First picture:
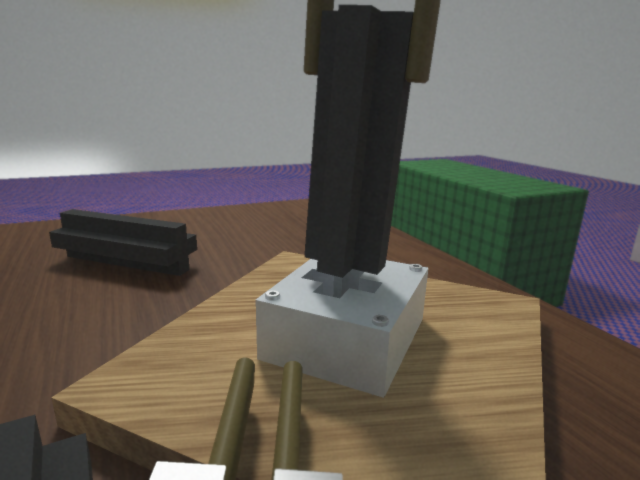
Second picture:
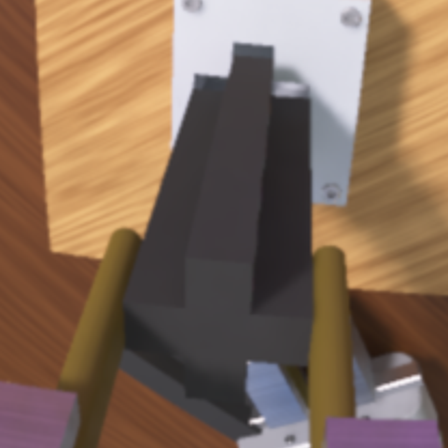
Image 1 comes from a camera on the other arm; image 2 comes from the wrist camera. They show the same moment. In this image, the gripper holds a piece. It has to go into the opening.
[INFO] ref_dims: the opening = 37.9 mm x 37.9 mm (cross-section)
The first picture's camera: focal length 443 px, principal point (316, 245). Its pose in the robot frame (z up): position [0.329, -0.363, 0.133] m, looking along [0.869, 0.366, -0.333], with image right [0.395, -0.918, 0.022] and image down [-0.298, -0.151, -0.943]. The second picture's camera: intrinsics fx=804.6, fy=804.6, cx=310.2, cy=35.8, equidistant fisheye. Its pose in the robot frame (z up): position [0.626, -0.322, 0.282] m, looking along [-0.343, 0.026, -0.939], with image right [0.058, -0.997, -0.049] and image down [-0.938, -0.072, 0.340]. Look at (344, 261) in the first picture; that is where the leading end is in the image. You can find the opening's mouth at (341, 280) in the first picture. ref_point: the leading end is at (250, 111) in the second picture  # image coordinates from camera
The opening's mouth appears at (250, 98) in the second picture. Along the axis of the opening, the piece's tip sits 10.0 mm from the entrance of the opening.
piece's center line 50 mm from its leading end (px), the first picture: (355, 157)
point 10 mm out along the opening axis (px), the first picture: (342, 261)
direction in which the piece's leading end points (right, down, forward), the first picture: [-0.08, 0.94, 0.34]
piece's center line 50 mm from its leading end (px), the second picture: (237, 192)
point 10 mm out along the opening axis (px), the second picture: (246, 111)
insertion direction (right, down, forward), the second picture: [0.05, -0.34, 0.94]
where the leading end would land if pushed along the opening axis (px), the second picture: (253, 98)
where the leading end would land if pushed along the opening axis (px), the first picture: (343, 280)
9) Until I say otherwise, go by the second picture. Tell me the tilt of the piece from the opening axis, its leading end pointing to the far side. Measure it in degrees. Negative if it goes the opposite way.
2
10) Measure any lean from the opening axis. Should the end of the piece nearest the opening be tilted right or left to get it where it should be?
right
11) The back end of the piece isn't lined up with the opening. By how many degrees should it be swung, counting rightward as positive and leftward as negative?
-3°
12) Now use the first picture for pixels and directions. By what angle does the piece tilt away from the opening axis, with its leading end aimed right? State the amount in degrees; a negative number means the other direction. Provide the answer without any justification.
-3
